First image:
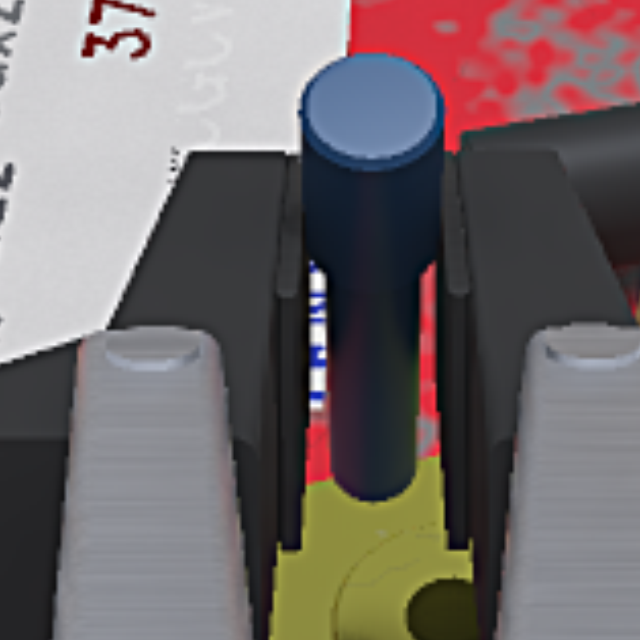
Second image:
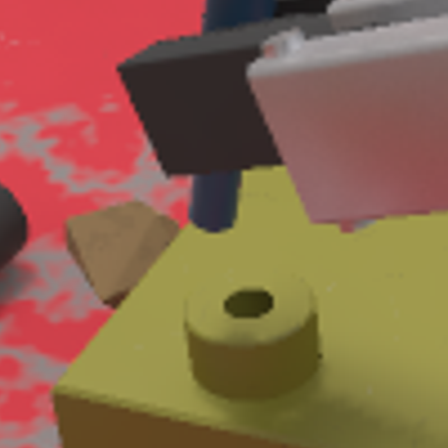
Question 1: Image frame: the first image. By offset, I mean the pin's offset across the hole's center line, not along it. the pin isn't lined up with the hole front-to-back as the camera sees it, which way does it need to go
forward, toward the camera
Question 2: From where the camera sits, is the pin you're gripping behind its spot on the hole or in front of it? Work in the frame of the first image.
Behind
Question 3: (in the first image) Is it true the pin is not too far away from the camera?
No
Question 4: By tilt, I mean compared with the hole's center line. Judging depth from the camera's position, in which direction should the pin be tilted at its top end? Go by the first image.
Away from the camera's position
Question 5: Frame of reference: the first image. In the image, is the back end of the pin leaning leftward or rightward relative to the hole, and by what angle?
Rightward, 3°
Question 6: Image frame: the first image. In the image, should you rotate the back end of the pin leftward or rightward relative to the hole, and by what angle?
Leftward, 3°
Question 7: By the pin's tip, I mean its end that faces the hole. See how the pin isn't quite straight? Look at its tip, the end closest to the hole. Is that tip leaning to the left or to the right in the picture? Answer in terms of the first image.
Left
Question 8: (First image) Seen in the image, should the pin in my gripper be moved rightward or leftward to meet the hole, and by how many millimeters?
Rightward, 4.6 mm
